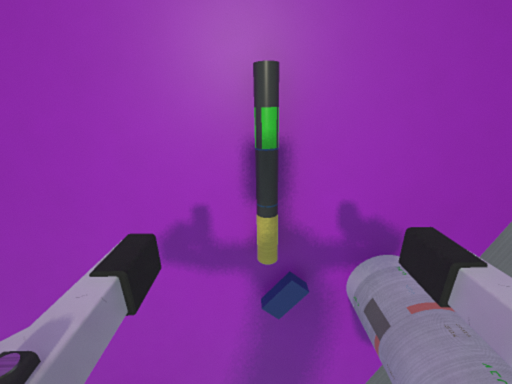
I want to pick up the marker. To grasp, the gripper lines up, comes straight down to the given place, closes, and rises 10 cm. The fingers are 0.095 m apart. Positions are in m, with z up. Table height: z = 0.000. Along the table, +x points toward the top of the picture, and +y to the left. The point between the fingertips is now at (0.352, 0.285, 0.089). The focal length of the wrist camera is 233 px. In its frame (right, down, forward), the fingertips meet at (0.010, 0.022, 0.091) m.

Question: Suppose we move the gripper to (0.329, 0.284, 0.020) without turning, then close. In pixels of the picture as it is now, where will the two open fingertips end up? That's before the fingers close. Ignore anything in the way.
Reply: (201, 222) and (336, 219)

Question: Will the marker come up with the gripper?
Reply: No
